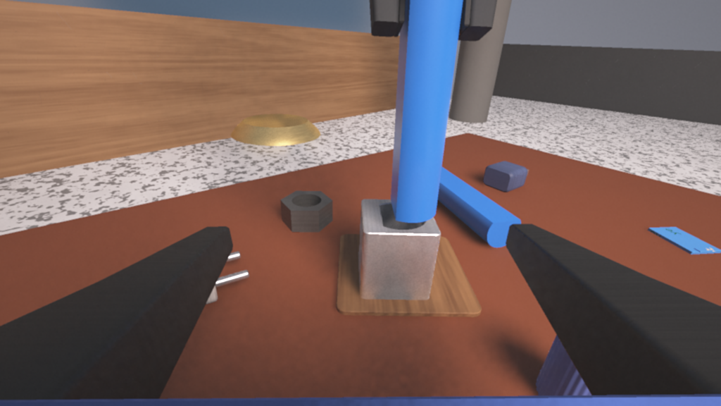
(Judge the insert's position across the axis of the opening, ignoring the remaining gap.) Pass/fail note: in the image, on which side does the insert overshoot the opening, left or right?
Right
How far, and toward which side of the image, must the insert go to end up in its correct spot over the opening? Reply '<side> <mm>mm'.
left 4.7mm
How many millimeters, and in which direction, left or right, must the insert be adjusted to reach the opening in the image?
4.7 mm, left
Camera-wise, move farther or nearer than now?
Farther
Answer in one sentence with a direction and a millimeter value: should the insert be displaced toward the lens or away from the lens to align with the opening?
It should be displaced 5.7 mm away from the lens.
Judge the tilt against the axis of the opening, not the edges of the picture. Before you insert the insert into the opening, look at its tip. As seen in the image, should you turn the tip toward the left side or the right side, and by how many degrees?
The left side, 2 degrees
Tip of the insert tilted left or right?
Right
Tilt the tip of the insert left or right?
Left
